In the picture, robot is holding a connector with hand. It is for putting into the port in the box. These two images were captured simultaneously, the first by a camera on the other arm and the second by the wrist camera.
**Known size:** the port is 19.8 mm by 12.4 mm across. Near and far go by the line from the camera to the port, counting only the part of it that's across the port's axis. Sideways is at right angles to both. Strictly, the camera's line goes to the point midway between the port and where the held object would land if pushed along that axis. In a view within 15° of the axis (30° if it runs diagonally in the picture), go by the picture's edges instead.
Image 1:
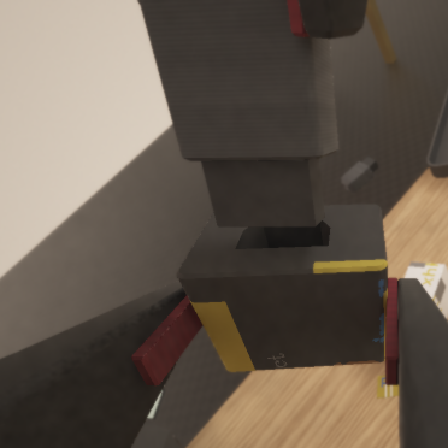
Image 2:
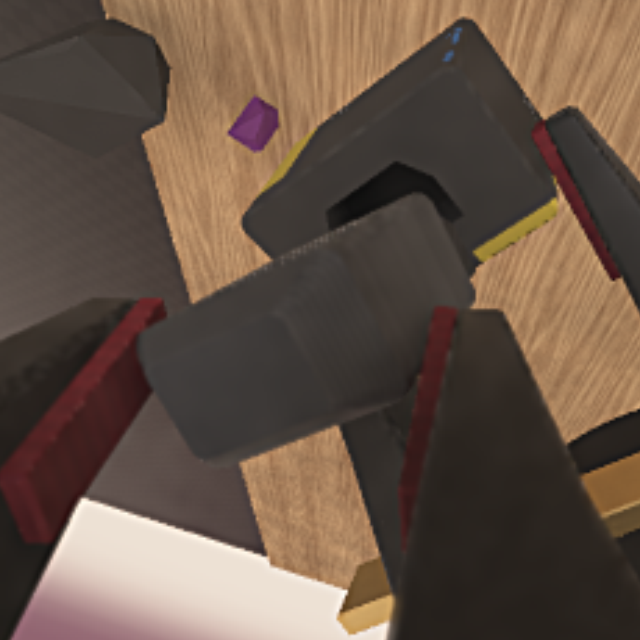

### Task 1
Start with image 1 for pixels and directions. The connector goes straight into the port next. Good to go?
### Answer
No. Tilt the connector's tail end 4 degrees left and 15 degrees toward the camera, pivoting on its leading end. Roll it 8 degrees counterclockwise, as seen from its tail end. Move the connector 1.1 mm right and 4.5 mm away from the camera. Then push it straight in.
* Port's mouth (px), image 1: (286, 231)
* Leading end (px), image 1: (277, 219)
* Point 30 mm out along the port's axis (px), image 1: (252, 82)
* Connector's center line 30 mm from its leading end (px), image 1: (248, 44)
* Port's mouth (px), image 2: (387, 218)
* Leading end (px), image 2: (401, 258)
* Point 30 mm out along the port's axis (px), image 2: (348, 324)
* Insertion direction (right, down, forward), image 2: [0.02, -0.54, 0.84]
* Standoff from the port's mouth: 6.0 mm
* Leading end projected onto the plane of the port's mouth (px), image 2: (406, 240)
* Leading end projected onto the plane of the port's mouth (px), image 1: (283, 243)
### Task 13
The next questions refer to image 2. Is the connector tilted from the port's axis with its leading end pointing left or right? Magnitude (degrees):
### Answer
Right, 13 degrees
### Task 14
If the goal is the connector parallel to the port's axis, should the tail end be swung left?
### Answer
No
